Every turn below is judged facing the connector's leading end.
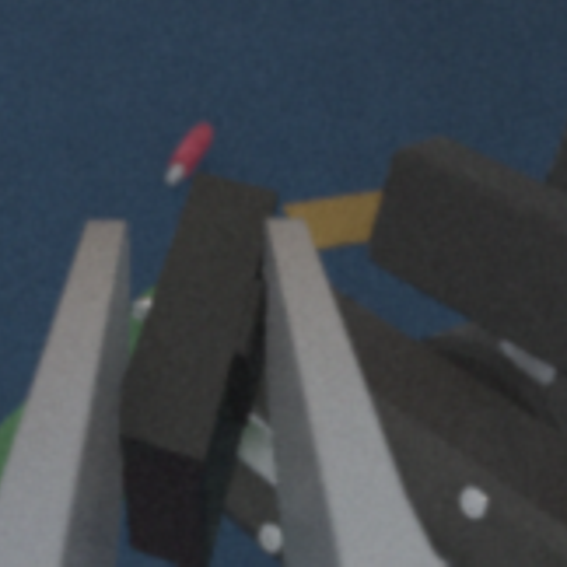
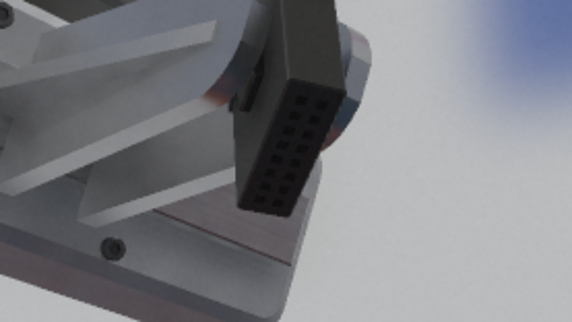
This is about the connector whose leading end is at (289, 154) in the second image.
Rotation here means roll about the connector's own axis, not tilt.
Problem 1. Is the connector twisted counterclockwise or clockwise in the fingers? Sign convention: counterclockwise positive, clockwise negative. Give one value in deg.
17.5
